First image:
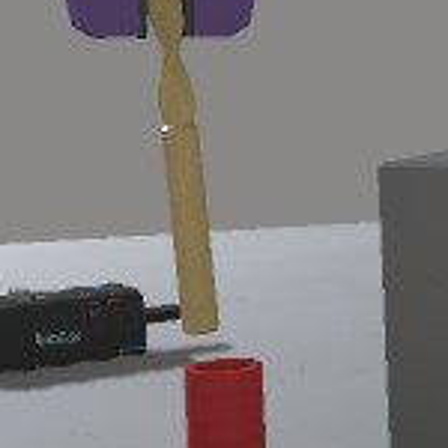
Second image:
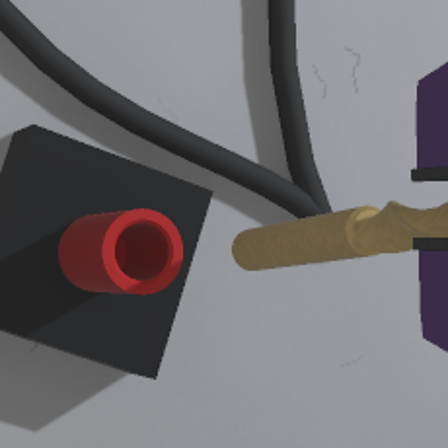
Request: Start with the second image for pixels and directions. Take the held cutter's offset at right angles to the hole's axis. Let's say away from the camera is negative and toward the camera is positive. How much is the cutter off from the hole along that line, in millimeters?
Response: -12 mm
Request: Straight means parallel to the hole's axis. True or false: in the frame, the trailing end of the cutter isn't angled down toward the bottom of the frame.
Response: True
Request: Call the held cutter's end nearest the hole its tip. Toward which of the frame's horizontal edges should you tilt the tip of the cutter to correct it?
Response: Toward the top edge
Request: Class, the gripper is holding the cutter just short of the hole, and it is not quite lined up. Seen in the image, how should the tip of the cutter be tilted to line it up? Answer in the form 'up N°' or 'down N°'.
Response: up 3°
